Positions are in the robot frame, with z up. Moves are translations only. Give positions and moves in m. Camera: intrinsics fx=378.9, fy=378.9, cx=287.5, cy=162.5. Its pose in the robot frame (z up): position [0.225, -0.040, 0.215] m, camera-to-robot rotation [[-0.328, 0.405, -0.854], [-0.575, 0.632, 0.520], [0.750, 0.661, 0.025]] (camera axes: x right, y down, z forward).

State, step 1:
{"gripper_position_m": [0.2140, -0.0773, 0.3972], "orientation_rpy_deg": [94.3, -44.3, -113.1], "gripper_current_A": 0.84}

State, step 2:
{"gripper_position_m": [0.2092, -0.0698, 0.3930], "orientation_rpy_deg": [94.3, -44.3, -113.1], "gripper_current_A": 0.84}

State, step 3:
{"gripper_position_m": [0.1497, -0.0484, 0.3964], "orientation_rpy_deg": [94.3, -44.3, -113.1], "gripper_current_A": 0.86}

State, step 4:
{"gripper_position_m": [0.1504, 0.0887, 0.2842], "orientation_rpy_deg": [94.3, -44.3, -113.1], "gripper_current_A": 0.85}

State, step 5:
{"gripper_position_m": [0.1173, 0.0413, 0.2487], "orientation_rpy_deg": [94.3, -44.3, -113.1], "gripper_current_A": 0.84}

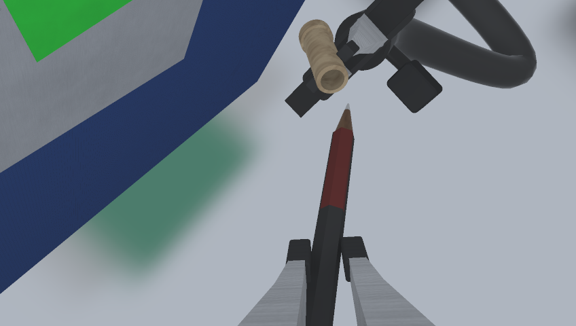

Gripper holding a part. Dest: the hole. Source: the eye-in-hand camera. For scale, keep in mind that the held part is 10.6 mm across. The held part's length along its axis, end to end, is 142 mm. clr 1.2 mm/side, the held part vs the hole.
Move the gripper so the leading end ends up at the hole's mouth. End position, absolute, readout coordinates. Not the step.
[0.1035, 0.0418, 0.2344]
